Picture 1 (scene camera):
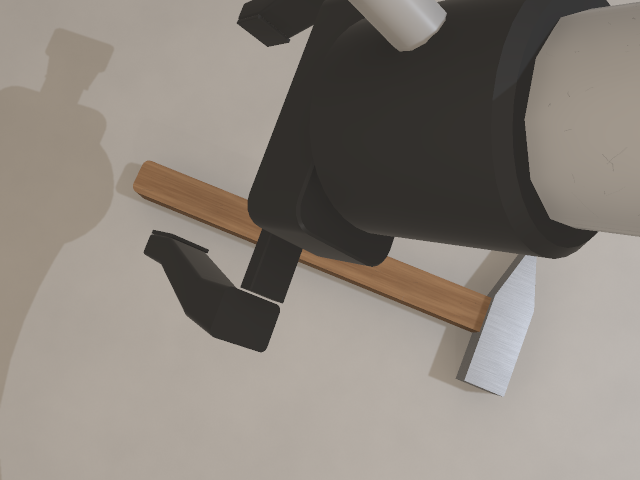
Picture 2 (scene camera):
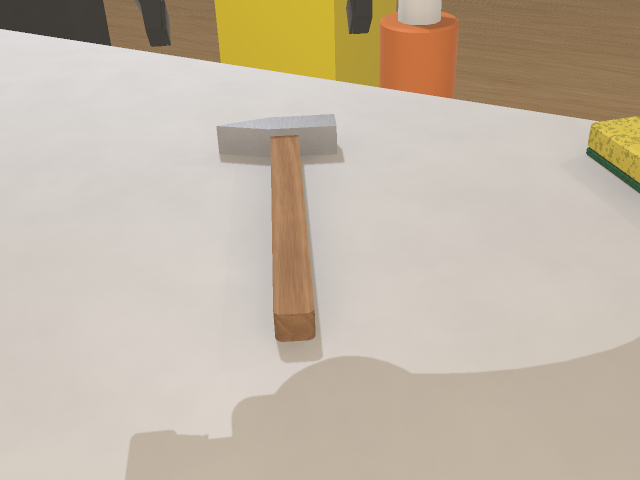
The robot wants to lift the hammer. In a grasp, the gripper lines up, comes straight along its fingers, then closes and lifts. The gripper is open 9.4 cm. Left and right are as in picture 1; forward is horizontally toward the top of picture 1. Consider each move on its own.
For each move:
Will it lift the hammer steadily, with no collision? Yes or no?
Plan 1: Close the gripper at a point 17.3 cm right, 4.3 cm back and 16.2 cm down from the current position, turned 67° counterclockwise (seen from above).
No
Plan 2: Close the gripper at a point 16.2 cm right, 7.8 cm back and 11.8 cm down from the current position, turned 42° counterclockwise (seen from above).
No
